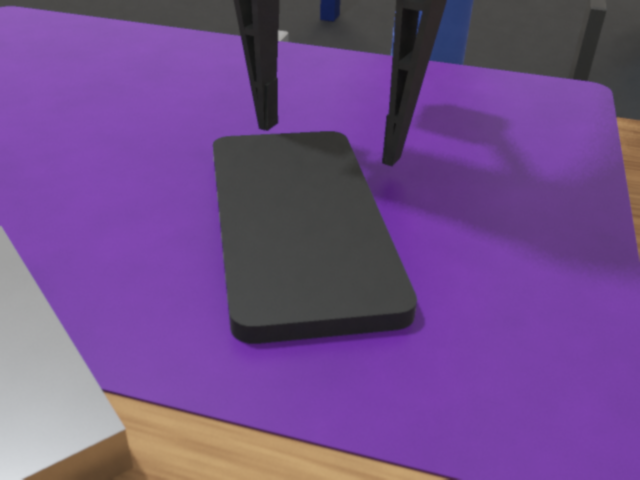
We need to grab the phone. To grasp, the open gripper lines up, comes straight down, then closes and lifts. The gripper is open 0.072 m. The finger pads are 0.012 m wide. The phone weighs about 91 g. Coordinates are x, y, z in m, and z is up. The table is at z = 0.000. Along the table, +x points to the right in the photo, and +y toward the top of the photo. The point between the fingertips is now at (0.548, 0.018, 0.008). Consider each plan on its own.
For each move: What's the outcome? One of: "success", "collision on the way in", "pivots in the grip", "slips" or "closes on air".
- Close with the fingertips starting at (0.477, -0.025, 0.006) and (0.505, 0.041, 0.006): slips
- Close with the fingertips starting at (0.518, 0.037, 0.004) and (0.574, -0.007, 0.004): slips
